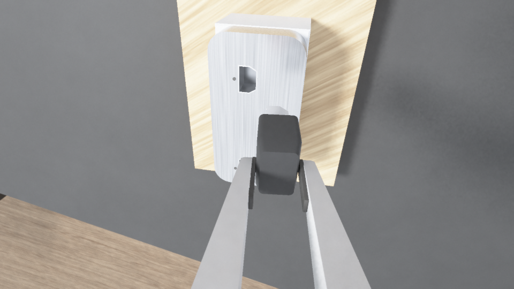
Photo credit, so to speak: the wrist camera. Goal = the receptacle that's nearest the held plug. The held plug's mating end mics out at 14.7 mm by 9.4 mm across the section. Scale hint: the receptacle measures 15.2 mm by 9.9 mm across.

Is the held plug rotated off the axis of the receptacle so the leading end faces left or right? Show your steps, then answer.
Leading end at x=276, y=121
30 mm back along its center line: x=277, y=162
If it were straight, that would be at x=266, y=161
The difference has a component of 10.0 px right
At about 2.87 px/mm, that's 10.0 / 2.87 = 3.5 mm
Its back end leans asin(3.5 / 30) = 7° that way, so its leading end points left
Answer: left
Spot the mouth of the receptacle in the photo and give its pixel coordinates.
x=247, y=79
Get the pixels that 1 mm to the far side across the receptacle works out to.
1.6
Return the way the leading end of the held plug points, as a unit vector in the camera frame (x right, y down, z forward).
[0.04, -0.54, 0.84]
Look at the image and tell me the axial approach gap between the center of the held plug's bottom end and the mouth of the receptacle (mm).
45.2
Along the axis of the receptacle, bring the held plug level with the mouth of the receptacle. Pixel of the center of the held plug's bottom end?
x=285, y=84
